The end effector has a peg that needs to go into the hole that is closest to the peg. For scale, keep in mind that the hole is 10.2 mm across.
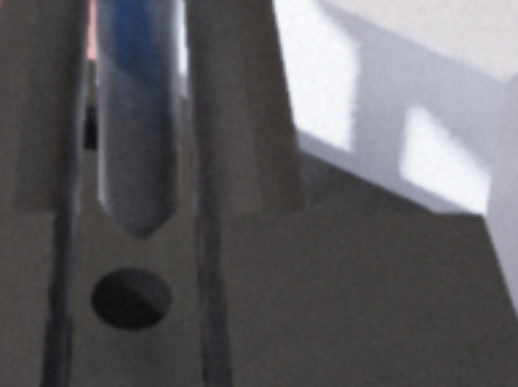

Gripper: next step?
Move the peg 1.2 mm left and 3.4 mm toward the camera. Then guide it straight in.
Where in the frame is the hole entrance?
[131, 298]
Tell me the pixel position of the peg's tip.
[141, 233]
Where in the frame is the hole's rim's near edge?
[131, 330]
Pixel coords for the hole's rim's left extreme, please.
[90, 298]
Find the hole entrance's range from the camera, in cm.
17.4 cm
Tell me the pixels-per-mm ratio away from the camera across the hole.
6.2
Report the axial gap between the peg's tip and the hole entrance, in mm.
7.6 mm
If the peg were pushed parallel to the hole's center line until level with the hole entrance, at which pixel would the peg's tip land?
[141, 277]
